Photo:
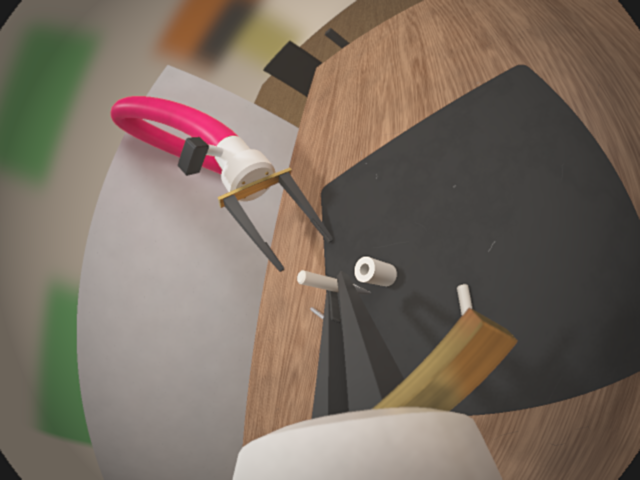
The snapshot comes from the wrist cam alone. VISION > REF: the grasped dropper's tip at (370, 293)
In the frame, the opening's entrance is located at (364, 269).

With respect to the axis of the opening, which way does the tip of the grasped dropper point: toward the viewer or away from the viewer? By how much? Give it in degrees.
5° toward

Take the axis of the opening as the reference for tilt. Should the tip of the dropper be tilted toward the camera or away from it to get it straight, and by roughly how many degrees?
Away from the camera, 5°

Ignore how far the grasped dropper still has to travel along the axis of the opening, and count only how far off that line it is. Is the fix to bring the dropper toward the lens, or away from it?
Away from the lens, 12 mm.

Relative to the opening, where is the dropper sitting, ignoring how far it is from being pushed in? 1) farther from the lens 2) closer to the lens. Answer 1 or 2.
2

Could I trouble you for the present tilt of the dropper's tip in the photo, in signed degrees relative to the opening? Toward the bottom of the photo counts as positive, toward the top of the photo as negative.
+2°

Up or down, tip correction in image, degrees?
Up 2°
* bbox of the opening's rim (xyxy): [359, 263, 369, 275]
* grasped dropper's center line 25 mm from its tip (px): (347, 288)
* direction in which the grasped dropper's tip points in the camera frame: [0.79, 0.29, 0.54]
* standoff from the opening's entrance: 1 mm
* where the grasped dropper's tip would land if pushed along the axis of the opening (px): (371, 293)
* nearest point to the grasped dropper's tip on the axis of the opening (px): (363, 269)
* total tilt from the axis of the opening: 5°
